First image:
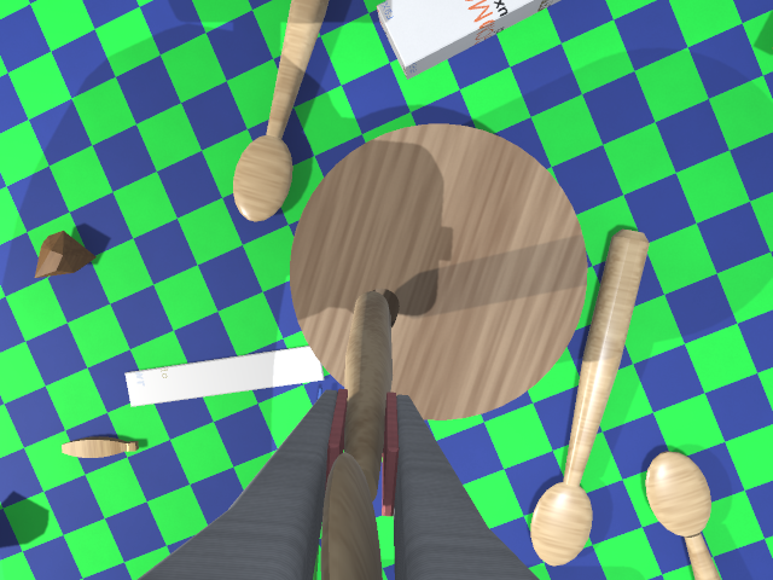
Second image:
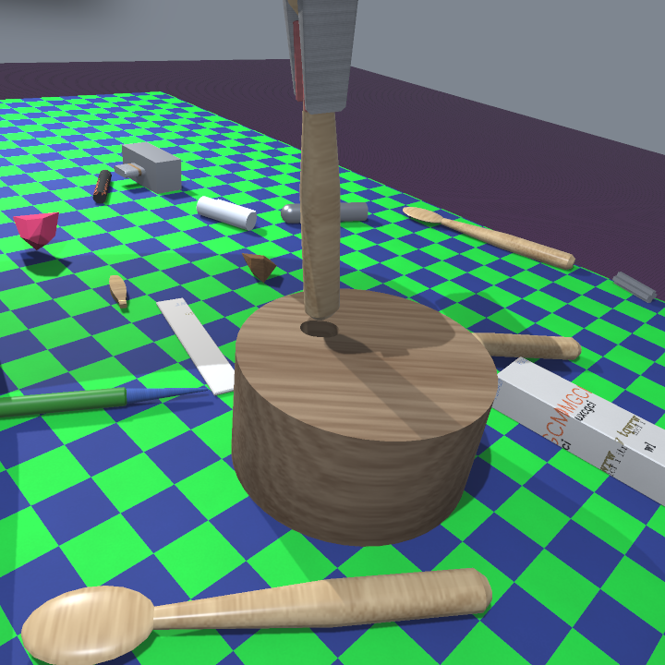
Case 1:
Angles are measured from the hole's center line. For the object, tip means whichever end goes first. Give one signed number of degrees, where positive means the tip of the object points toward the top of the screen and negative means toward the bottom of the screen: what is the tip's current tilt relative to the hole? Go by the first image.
9
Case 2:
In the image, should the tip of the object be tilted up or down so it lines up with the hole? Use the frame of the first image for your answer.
down
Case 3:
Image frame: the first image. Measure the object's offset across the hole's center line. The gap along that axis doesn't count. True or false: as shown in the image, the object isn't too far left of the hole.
False
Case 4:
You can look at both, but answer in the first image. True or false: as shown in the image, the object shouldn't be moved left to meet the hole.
True
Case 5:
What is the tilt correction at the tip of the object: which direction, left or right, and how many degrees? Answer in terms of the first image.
Right, 5°
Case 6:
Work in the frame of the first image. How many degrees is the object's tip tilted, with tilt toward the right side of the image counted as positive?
-5°
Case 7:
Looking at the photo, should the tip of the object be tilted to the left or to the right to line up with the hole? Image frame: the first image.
To the right.
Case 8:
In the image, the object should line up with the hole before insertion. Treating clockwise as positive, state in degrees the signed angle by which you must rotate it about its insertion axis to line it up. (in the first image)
+30°
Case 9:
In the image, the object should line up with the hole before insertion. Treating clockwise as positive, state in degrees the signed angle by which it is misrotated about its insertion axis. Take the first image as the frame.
-30°
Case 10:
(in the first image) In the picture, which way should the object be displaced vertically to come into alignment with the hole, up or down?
Down
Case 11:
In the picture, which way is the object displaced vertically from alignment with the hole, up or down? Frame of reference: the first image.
Up
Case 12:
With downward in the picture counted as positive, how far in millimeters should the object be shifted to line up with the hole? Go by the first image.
+1 mm
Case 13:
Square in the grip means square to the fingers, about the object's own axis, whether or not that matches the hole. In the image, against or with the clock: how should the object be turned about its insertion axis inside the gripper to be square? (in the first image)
with the clock
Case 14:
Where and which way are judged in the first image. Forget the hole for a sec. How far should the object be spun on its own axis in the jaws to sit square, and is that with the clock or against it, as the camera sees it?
17 degrees with the clock
